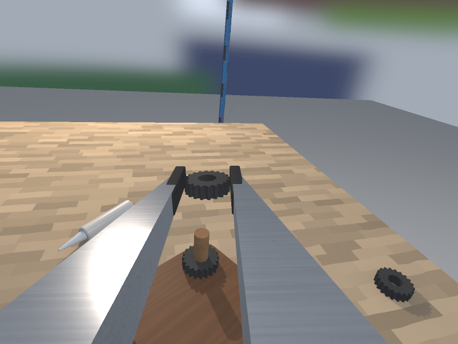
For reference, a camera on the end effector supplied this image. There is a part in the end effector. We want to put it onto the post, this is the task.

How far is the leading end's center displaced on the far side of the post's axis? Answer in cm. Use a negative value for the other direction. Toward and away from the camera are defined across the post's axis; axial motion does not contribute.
-0.70
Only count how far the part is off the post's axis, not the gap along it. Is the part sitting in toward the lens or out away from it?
in
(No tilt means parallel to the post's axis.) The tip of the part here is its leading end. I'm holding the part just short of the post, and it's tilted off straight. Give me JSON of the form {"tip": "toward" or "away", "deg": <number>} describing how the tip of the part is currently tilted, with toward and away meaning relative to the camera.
{"tip": "toward", "deg": 8}
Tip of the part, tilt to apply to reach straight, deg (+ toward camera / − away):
-8°
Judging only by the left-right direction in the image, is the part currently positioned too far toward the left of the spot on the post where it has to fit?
No
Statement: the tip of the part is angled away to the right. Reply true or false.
true
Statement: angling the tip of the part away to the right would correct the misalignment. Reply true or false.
false
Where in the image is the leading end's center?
(207, 190)
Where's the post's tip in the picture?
(201, 233)
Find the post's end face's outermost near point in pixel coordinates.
(201, 238)
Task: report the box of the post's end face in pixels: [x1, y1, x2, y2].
[194, 228, 209, 238]
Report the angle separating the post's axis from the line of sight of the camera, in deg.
49
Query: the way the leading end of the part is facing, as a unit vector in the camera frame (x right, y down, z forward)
[0.00, 0.94, 0.33]
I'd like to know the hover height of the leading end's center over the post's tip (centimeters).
3.80
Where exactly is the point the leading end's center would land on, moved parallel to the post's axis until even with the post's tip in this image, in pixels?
(204, 240)
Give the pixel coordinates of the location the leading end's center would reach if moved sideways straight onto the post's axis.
(204, 184)
